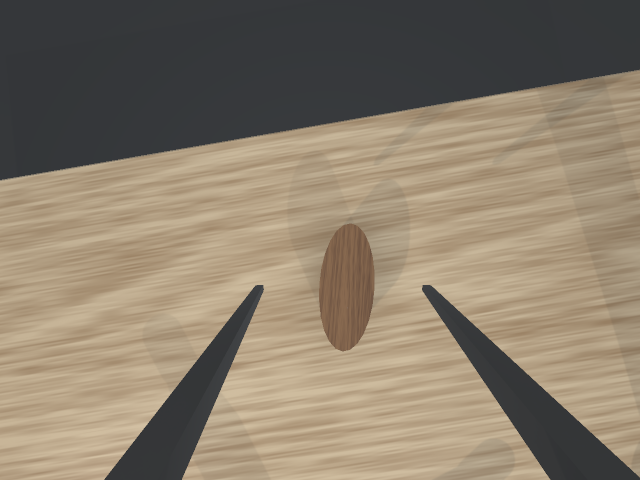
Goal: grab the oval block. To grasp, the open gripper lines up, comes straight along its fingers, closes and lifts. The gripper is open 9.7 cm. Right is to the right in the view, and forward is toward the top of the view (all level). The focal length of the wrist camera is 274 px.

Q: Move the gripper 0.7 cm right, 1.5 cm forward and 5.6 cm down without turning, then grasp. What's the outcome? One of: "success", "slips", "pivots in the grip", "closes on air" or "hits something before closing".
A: success
